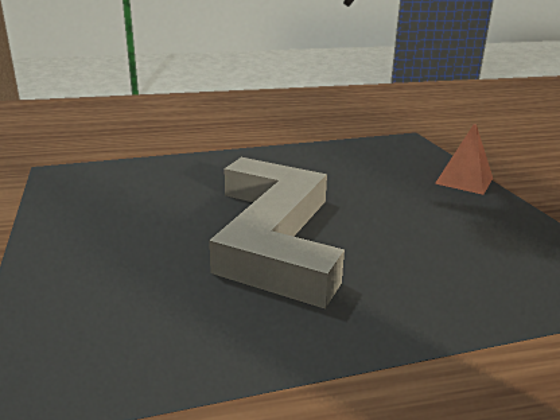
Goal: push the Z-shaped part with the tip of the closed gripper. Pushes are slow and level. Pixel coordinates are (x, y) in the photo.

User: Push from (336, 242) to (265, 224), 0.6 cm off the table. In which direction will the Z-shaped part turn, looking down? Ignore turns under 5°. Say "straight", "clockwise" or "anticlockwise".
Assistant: straight
